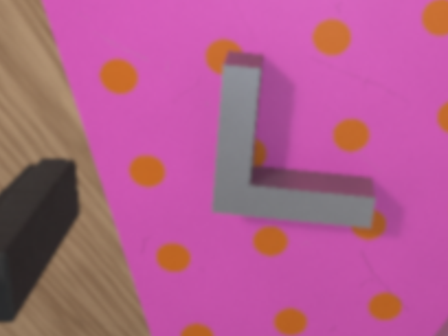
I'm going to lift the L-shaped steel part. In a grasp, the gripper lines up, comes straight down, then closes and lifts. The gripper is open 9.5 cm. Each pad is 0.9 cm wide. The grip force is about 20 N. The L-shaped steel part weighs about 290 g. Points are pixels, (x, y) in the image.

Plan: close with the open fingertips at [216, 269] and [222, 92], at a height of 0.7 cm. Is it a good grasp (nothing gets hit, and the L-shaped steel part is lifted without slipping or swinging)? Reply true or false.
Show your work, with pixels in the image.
Way in: a finger hits the L-shaped steel part at [220, 100].
Answer: false
